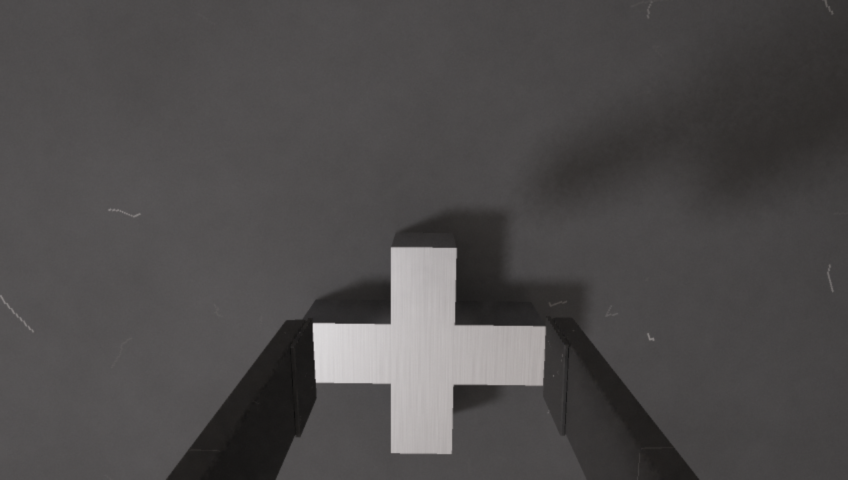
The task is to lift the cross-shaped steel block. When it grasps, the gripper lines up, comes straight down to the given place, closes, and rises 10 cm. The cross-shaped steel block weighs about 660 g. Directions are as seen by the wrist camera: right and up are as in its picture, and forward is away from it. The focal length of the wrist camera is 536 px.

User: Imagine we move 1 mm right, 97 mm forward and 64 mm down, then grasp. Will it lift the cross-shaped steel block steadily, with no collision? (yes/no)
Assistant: no

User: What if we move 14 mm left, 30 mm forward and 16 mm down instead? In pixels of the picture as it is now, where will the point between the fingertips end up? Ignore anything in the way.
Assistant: (379, 392)

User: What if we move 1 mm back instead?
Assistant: (430, 359)

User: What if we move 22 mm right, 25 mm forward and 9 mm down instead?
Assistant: (510, 372)

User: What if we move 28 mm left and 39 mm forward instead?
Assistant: (335, 329)
